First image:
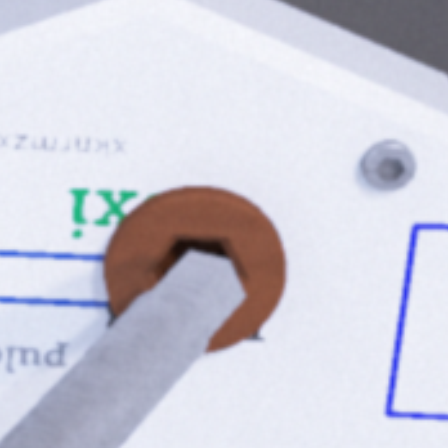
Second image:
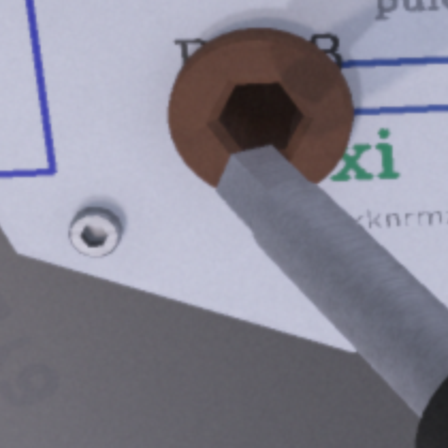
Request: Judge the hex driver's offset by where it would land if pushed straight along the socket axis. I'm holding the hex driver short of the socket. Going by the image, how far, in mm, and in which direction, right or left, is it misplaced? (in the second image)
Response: 0.8 mm, right
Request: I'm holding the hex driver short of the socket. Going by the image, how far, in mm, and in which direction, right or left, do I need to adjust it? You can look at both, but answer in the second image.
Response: 0.8 mm, left
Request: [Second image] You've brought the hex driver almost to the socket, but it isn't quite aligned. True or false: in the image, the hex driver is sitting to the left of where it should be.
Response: False
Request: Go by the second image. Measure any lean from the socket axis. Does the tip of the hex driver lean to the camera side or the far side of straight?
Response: It leans to the far side, by 10°.
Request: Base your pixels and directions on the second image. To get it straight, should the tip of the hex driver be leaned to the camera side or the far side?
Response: Lean it 10° to the camera side.
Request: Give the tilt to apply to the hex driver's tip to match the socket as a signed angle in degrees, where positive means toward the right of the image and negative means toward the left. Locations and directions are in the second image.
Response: +24°
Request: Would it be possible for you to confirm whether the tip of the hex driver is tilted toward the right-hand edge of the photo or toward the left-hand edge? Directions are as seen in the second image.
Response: It is tilted toward the left-hand edge.
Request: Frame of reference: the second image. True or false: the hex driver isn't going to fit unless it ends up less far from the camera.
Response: True
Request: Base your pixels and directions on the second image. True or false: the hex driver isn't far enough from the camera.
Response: False
